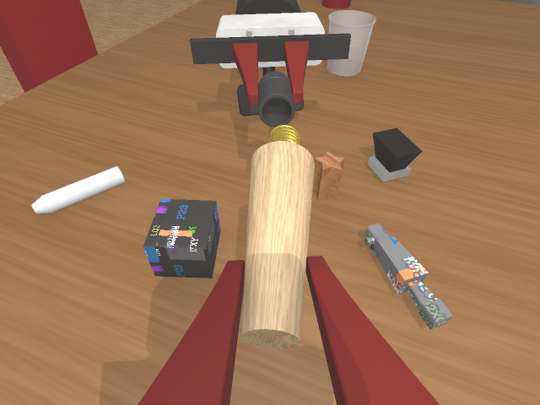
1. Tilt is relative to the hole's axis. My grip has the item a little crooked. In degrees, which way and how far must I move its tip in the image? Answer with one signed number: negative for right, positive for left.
7°
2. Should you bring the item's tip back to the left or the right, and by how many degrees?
The left, 7°
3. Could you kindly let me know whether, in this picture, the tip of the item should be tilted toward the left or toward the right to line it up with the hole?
The tip should be tilted toward the left.
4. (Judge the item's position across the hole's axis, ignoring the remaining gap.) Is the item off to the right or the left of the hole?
It's off to the right.
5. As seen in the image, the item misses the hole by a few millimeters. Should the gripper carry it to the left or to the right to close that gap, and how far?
To the left, 2.7 mm
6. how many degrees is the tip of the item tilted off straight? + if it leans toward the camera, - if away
+7°
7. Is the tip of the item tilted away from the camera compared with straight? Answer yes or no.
no
